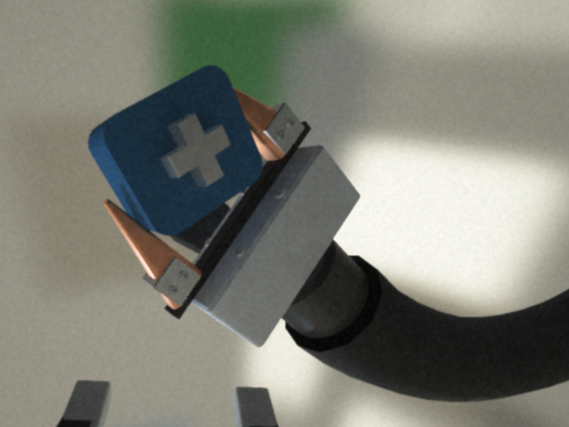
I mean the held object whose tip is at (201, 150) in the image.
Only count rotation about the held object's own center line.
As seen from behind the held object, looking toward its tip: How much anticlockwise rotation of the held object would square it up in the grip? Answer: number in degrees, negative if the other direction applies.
-21
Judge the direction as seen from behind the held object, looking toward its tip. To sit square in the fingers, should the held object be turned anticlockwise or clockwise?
clockwise
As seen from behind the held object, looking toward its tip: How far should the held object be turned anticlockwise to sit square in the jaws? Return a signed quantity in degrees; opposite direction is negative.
-21
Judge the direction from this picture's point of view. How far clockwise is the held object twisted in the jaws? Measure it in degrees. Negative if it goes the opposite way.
+21
